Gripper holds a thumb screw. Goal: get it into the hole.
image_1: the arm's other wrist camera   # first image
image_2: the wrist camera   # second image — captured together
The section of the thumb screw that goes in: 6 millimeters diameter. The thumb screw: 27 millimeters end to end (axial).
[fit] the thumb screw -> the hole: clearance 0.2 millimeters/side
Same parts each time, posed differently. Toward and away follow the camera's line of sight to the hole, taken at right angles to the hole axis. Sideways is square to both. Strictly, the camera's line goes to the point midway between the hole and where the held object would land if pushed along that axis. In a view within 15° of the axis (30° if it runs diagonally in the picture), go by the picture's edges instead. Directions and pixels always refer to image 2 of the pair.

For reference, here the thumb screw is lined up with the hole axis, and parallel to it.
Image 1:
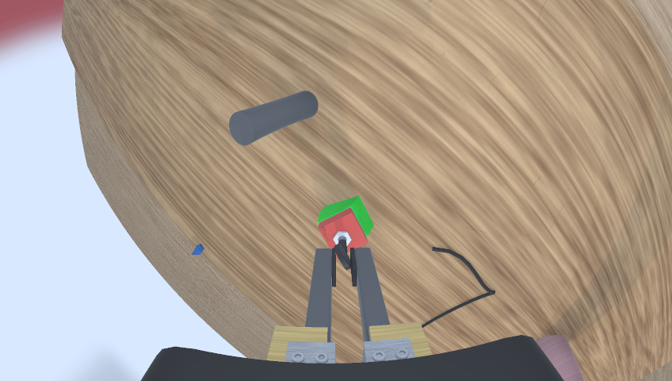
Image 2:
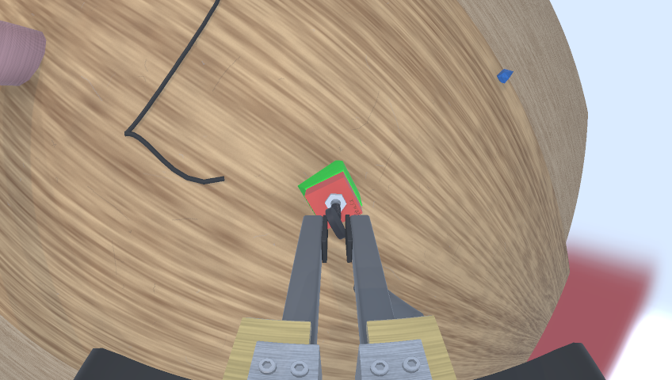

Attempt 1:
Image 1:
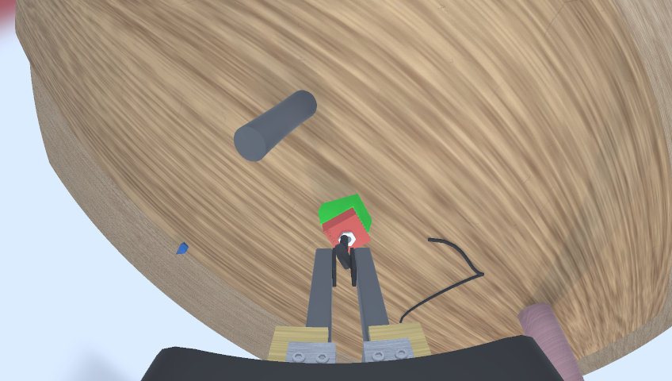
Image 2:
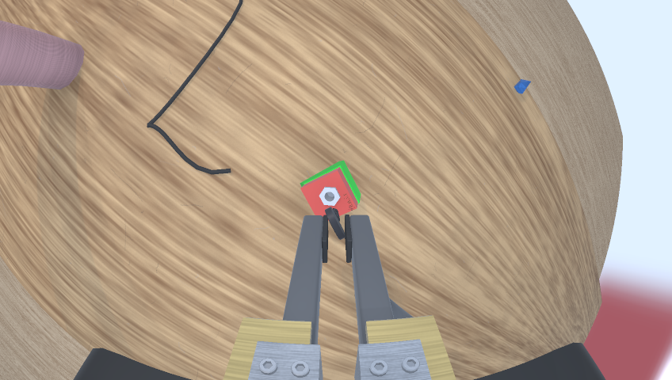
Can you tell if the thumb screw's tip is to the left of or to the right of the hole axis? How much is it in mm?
7 mm right
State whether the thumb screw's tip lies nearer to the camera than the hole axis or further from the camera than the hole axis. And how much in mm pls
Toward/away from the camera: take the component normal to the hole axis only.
5 mm further
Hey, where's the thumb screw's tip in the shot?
(333, 212)
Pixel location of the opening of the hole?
(329, 196)
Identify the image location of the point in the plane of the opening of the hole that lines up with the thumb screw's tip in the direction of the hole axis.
(335, 208)

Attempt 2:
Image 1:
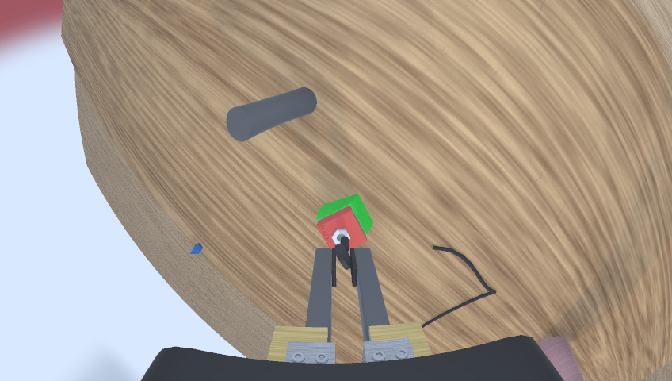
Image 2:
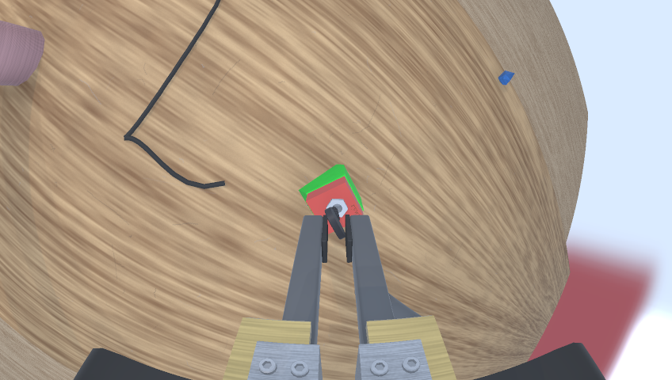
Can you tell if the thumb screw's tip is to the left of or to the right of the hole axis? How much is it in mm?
2 mm left
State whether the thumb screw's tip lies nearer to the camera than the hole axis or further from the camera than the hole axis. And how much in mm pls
0 mm
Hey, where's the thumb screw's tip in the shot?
(333, 211)
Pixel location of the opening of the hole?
(337, 208)
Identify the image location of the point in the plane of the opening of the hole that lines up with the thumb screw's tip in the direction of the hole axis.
(333, 209)

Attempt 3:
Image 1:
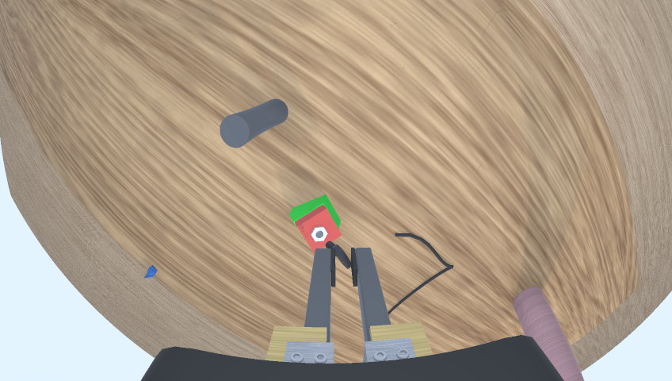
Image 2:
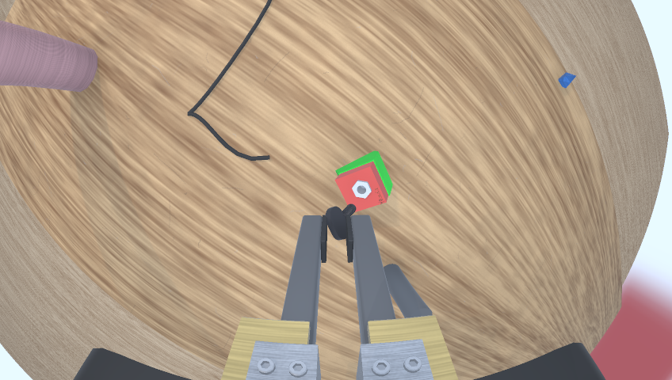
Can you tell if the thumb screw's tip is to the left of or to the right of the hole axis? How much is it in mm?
0 mm
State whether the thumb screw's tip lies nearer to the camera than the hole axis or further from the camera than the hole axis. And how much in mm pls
2 mm further
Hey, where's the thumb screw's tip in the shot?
(351, 207)
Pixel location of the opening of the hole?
(361, 189)
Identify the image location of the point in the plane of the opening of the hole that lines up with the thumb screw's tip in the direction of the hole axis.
(360, 191)

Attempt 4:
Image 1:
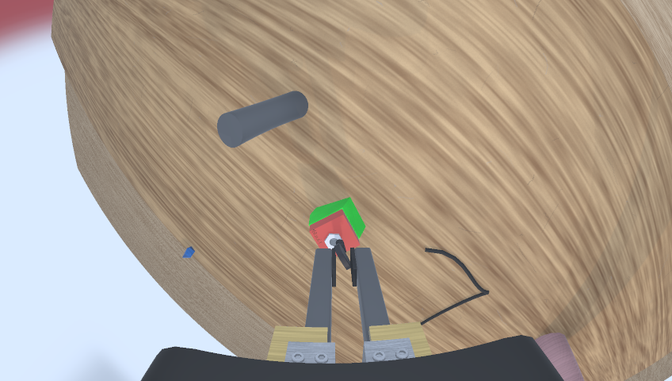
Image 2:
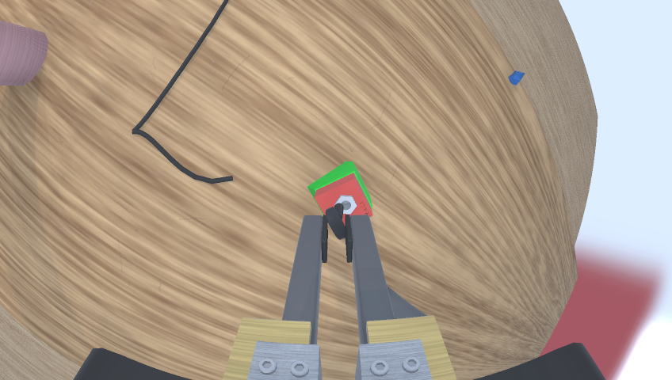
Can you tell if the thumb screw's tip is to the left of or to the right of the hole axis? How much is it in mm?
4 mm left
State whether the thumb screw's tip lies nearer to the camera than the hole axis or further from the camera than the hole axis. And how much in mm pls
0 mm
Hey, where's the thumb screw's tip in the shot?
(339, 207)
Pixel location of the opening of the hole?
(345, 205)
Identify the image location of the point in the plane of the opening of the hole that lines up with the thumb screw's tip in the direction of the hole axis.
(339, 205)
